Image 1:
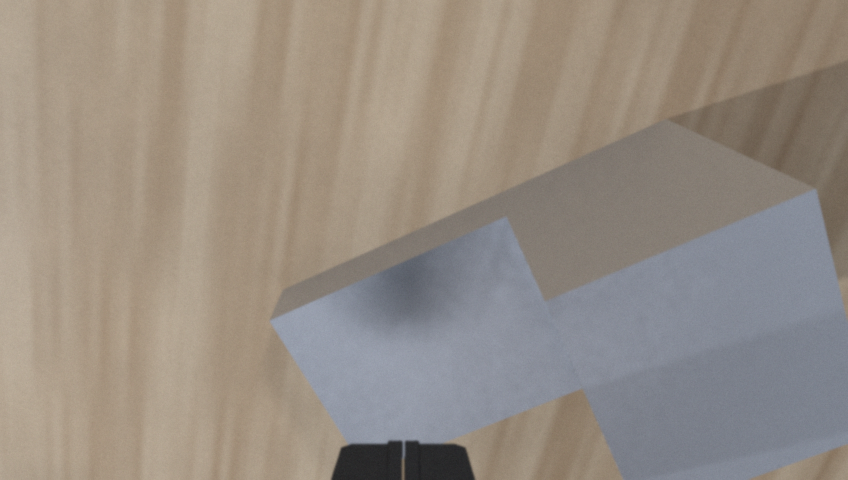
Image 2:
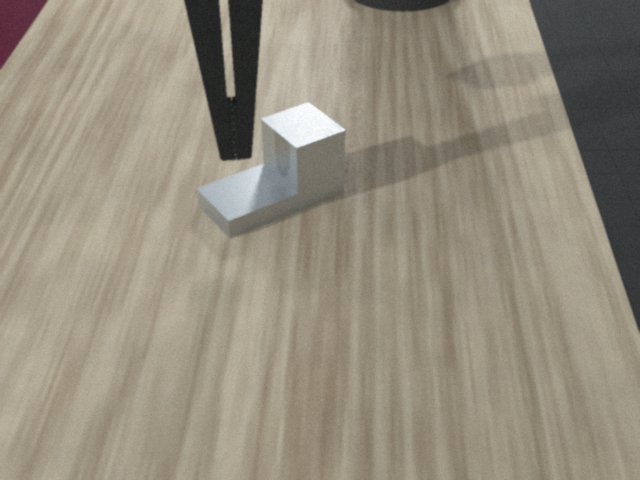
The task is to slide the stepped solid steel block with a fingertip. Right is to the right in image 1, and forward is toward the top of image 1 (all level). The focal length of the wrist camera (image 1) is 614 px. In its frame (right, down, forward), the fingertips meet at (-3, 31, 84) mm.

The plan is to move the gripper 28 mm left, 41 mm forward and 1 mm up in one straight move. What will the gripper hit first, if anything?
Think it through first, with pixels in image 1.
Path of the gripper's tip: (403, 464) to (144, 174)
Height above the table: 36 mm to 37 mm
Nothing is in the way.
Answer: Nothing

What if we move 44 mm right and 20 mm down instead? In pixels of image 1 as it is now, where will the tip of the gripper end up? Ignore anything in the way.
(668, 376)

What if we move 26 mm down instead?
(404, 361)
